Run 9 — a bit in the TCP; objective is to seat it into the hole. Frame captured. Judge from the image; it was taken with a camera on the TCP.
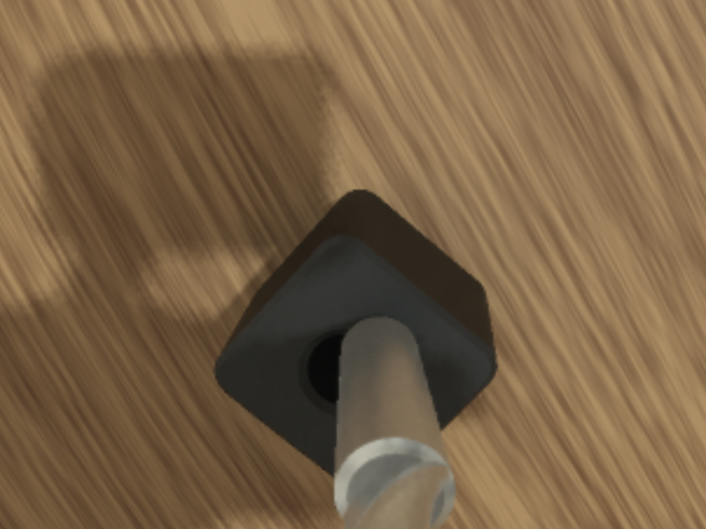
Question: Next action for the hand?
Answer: Tilt the bit's back end 3° to the left and 8° further from the camera, pivoting on its leading end. Move the bit 4.1 mm to the left and 5.1 mm further from the camera. Then slide it straight in.
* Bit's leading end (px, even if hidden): (379, 351)
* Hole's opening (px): (346, 374)
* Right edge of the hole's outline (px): (386, 382)
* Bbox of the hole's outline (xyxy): [306, 337, 387, 410]
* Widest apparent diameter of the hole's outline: 82 px
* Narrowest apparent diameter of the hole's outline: 72 px
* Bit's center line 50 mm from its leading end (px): (393, 482)
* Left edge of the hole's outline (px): (306, 366)
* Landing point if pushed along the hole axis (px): (379, 349)
